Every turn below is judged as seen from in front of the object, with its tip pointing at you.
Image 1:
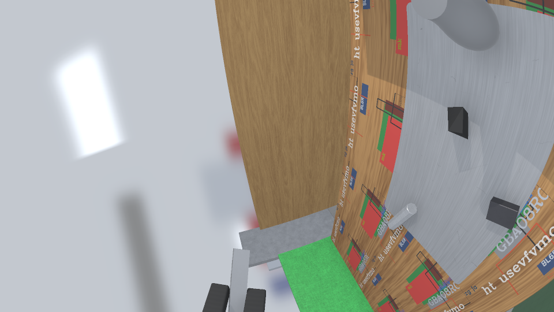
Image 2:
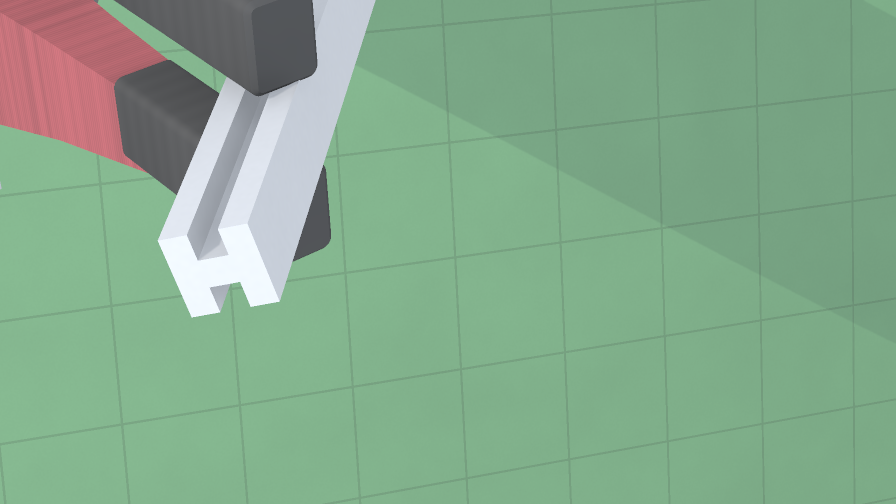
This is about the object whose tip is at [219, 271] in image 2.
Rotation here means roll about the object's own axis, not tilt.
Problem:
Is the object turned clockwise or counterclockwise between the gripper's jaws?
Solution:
Counterclockwise

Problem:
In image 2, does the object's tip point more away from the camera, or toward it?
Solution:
Toward
